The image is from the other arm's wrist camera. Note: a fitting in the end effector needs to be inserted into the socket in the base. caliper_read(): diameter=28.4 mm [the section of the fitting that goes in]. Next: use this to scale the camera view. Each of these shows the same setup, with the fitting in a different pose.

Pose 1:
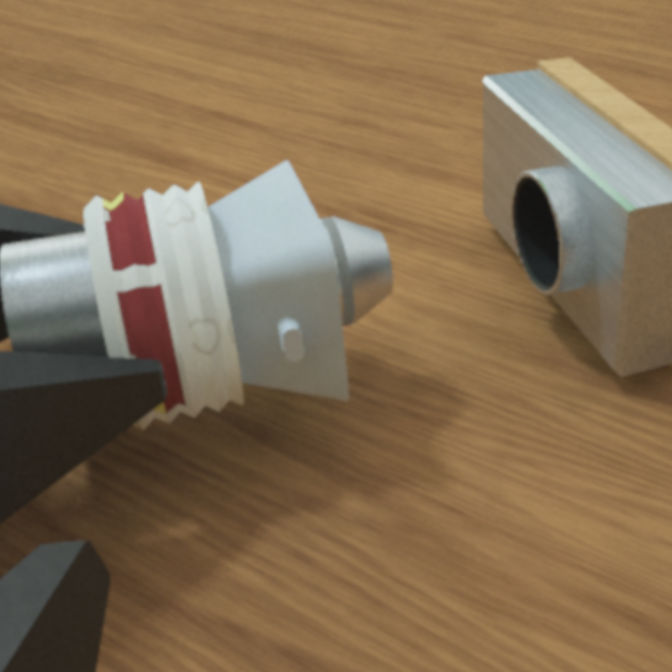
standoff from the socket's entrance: 46 mm

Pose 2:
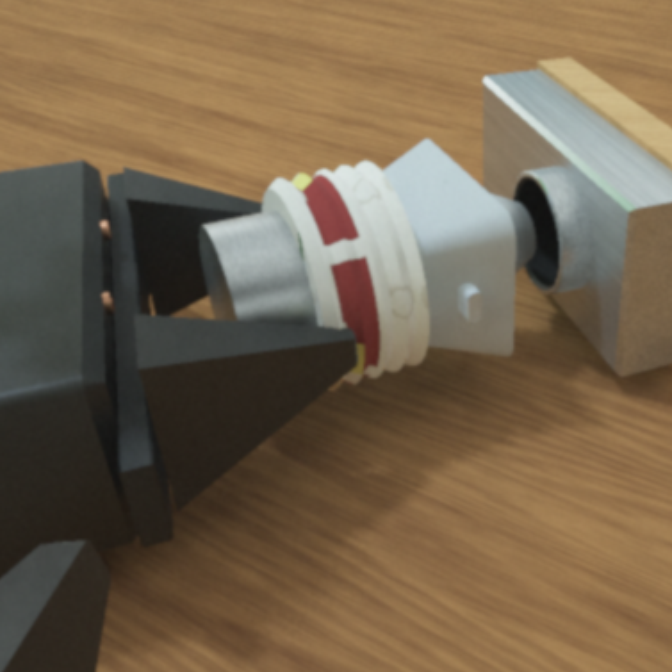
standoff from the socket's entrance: 3 mm

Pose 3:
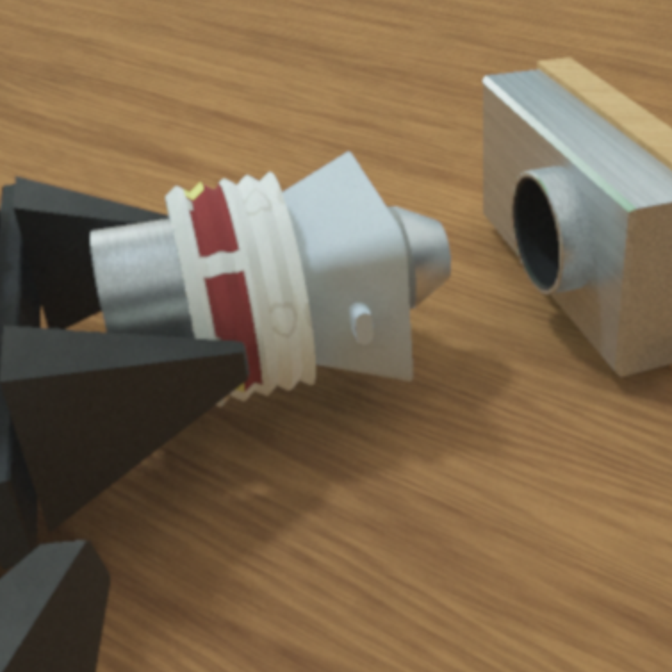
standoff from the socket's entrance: 28 mm

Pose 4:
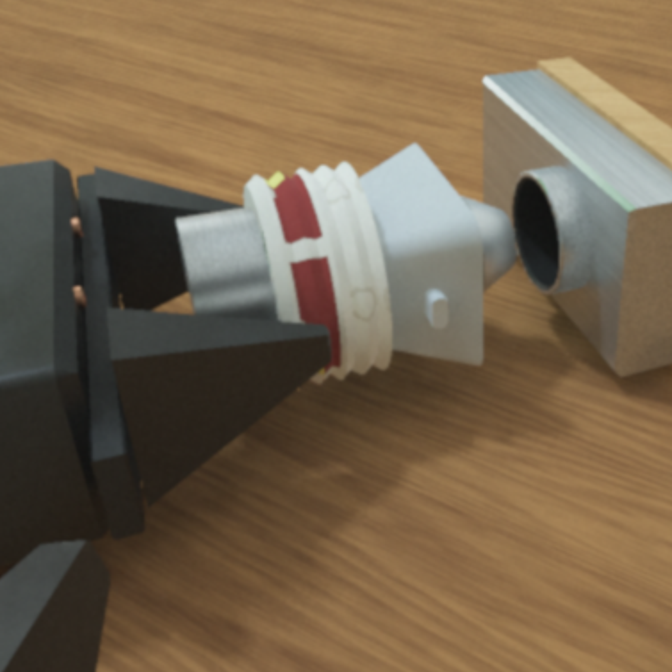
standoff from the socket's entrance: 9 mm

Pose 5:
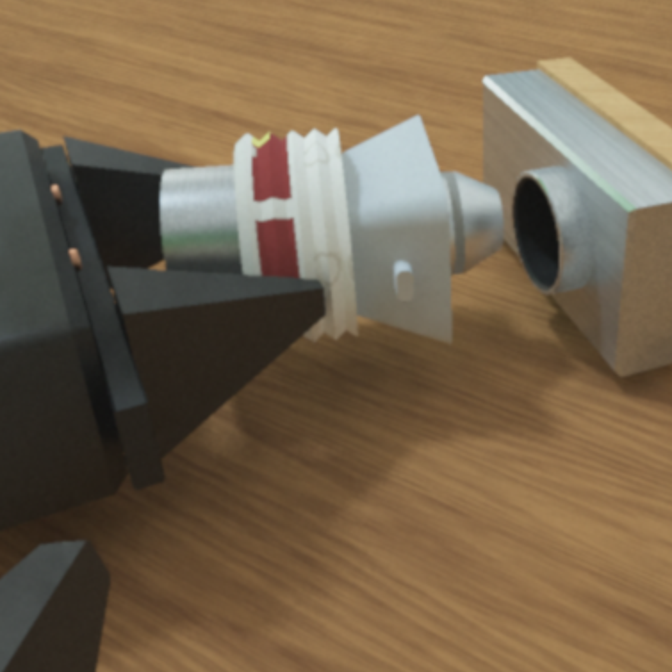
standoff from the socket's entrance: 12 mm

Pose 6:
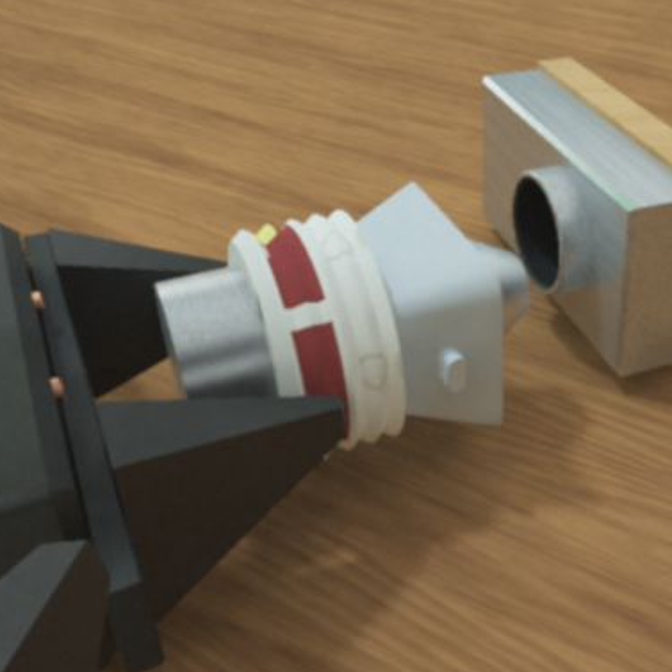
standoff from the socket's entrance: 16 mm

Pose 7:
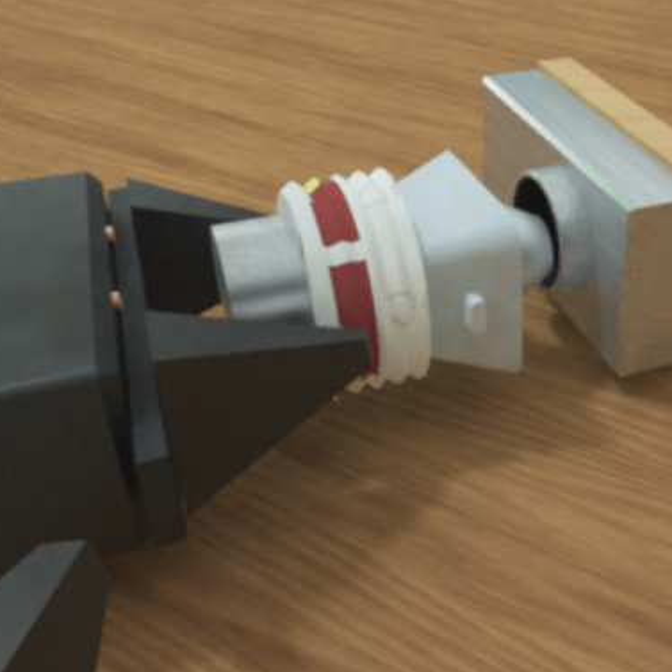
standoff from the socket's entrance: 2 mm
